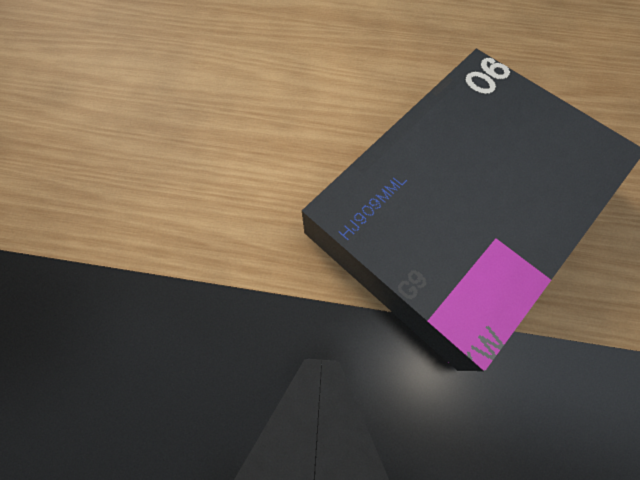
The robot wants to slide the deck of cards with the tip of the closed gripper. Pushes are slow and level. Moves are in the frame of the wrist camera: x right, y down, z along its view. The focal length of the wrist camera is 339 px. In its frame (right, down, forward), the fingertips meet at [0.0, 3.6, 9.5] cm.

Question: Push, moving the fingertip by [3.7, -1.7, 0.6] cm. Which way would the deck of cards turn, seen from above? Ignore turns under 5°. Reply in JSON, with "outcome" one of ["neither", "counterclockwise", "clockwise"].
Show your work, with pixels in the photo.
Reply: The push goes from [321, 366] to [445, 301].
In the photo, it goes mostly right.
The center of mass is at [467, 193]. Projected to the push's height, it's at [473, 186].
The push's line passes below the center of mass.
Pushing right, below the center of mass, turns it counterclockwise.
Answer: {"outcome": "counterclockwise"}

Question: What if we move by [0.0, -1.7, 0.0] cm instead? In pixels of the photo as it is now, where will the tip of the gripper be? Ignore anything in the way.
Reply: [321, 305]

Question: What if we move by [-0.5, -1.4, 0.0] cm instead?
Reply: [303, 317]

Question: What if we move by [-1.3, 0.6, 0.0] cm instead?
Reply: [276, 389]
